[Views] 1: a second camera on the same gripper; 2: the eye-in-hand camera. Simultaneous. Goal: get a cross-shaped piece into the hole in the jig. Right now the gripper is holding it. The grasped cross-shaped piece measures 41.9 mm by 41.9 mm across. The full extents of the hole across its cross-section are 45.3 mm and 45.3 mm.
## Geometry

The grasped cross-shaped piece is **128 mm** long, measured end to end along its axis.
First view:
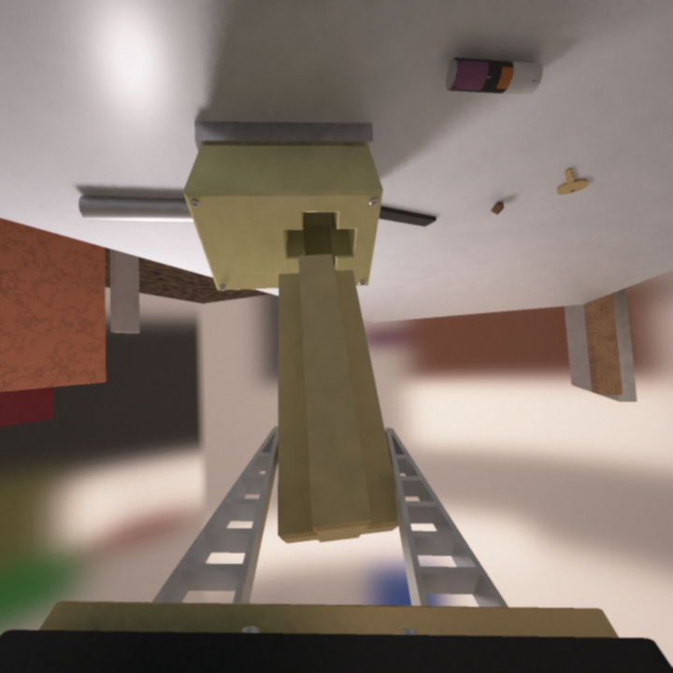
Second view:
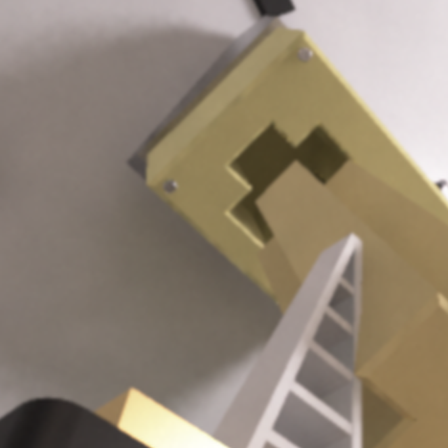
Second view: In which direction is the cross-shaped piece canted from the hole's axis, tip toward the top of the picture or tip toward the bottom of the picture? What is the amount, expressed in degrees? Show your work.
Tip at x=321, y=225
50 mm back along its center line: x=360, y=271
If it were straight, that would be at x=361, y=275
The difference has a component of 4.1 px toward the top of the picture
At about 3.61 px/mm, that's 4.1 / 3.61 = 1.1 mm
Its rear end leans asin(1.1 / 50) = 1° that way, so its tip points toward the bottom of the picture
Final answer: 1 deg down
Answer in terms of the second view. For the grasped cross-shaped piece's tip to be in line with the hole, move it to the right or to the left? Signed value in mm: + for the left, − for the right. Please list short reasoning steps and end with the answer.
Tip at x=321, y=225, hole at x=294, y=189
Gap along the axis ≈ 36.8 mm
Pushed straight in, it lands at x=300, y=198
Its miss has a component of 6.4 px to the right
Scale that way ≈ 2.71 px/mm
Offset = 6.4 / 2.71 = 2.4 mm
Final answer: +2.4
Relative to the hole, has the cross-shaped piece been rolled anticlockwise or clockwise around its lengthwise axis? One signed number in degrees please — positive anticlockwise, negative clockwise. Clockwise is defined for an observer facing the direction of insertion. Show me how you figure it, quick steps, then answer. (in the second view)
Across its tip, its midline runs from x=278, y=268 to x=364, y=181
Matched to the hole, that would run from x=277, y=267 to x=365, y=182
So it's rolled about 1° anticlockwise
Final answer: +1
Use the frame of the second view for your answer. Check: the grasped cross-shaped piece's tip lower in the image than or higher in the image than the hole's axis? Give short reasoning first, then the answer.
Tip at x=321, y=225, hole at x=294, y=189
Gap along the axis ≈ 36.8 mm
Pushed straight in, it lands at x=300, y=198
Its miss has a component of 9.5 px toward the bottom of the picture
Scale that way ≈ 2.68 px/mm
Offset = 9.5 / 2.68 = 3.5 mm
Final answer: lower
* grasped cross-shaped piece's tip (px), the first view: x=316, y=282
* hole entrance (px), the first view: x=320, y=244
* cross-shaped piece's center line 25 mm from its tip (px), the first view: x=319, y=314
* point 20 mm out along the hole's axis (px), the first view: x=322, y=264
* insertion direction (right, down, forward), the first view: [-0.09, -0.79, 0.61]
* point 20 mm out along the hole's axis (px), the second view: x=304, y=202
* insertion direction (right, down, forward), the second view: [-0.28, -0.36, 0.89]
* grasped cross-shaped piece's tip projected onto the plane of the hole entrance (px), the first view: x=313, y=243
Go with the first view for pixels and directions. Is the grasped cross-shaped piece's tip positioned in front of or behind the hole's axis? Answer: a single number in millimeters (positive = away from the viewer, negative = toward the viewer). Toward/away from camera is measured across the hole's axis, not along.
-0.8
